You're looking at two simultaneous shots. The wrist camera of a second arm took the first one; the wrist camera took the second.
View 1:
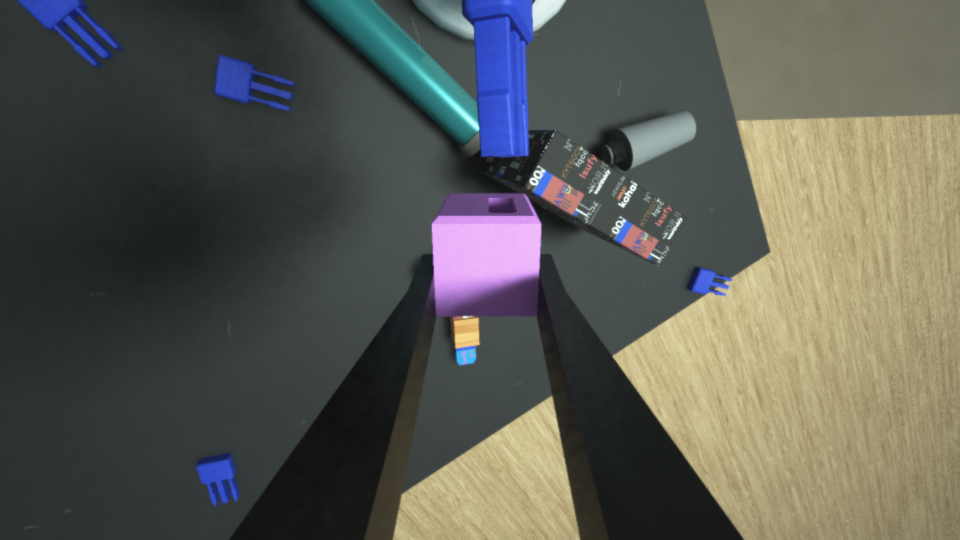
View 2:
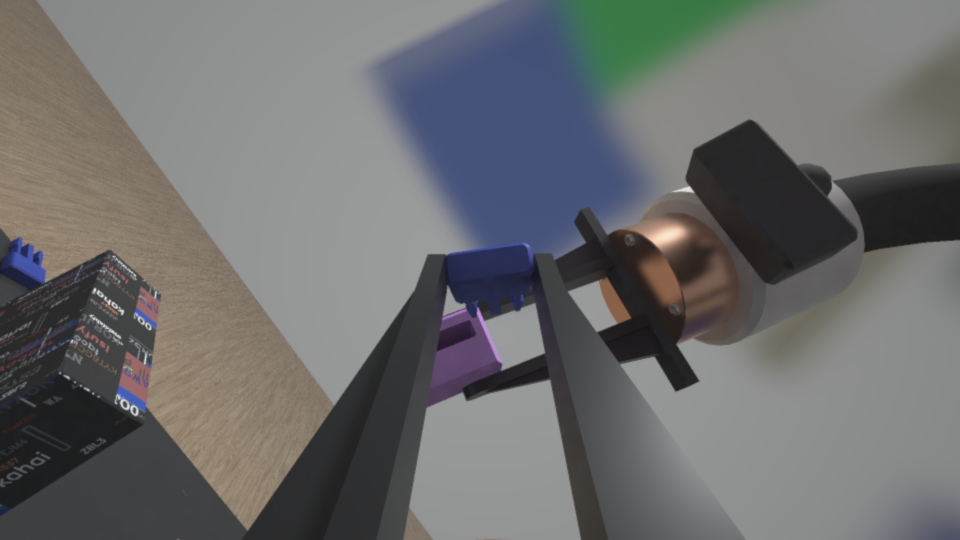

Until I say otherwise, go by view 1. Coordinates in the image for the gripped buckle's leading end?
[506, 156]

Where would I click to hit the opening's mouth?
[501, 204]

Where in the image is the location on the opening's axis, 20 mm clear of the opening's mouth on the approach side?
[502, 119]

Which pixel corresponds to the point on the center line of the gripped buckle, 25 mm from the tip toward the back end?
[500, 17]

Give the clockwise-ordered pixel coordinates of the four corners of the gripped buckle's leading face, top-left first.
[480, 156], [513, 154], [529, 155], [501, 157]

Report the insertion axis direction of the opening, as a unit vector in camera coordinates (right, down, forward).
[0.00, 0.94, 0.34]

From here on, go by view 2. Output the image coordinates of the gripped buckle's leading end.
[494, 305]

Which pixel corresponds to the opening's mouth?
[449, 336]

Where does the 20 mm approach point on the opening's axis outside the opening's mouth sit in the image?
[445, 318]

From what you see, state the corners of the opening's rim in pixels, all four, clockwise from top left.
[421, 338], [470, 319], [477, 335], [427, 355]

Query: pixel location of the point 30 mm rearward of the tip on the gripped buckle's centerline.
[490, 275]

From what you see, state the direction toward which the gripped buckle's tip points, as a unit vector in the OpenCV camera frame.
[0.06, 0.35, 0.93]

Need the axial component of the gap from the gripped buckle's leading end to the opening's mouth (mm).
13 mm

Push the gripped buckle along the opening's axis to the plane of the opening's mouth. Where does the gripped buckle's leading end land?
[493, 318]

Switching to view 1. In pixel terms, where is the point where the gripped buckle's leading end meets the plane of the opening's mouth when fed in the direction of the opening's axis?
[505, 220]

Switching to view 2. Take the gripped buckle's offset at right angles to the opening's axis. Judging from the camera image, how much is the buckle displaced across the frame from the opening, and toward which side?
16 mm toward the right

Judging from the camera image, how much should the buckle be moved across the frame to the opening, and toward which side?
16 mm toward the left

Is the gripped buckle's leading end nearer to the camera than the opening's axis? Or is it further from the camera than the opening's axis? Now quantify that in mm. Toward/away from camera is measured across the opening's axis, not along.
Further, 6 mm

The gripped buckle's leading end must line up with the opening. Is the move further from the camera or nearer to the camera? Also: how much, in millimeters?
Nearer, 6 mm

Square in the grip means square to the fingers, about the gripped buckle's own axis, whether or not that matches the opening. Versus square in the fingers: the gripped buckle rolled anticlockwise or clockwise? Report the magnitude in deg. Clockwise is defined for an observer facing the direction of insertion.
Anticlockwise, 7°

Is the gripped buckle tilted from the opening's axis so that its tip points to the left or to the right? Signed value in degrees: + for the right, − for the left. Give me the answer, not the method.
+5

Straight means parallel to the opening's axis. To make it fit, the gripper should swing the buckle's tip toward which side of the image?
Left

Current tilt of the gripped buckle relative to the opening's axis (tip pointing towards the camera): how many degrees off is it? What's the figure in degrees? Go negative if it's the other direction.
-5

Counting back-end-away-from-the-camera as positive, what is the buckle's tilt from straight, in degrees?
-5 degrees

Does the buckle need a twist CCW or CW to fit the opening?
It needs a 15° twist CCW.

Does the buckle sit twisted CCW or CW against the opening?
It sits twisted 15° CW.

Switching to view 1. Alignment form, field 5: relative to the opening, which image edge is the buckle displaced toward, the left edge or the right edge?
Right edge

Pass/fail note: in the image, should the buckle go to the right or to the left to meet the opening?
To the left
